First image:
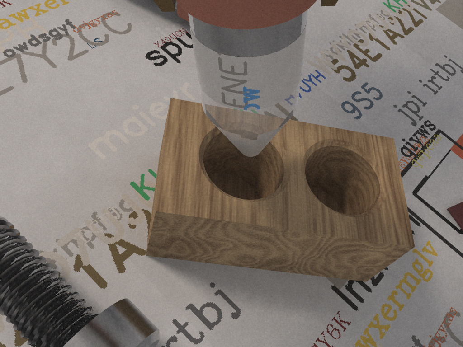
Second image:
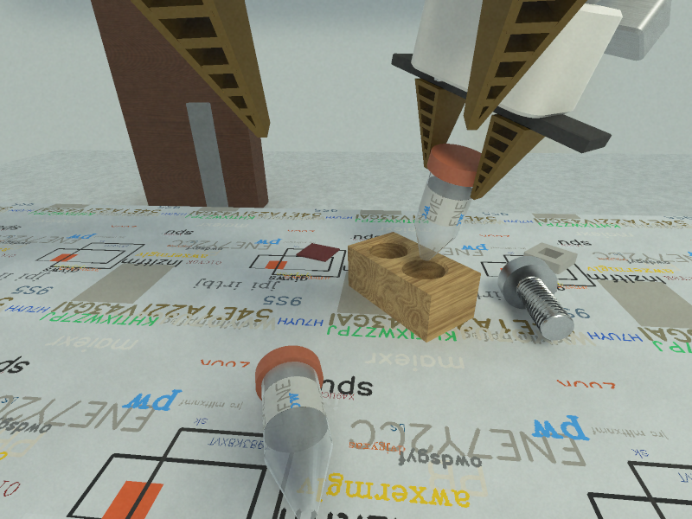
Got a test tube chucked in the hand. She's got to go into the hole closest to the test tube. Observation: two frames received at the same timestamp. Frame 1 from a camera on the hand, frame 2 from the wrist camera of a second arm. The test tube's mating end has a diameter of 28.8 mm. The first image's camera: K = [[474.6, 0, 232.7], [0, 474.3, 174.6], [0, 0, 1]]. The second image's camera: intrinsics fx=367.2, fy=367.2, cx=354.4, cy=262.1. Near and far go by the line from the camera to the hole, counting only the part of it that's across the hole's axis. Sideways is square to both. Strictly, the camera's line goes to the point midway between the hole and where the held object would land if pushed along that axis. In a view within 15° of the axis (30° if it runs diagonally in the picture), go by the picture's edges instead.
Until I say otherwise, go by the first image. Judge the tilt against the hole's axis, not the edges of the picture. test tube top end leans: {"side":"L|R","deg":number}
{"side":"L","deg":15}

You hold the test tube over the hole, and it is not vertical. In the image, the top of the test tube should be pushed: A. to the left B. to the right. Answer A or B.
B

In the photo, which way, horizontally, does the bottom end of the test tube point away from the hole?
Right
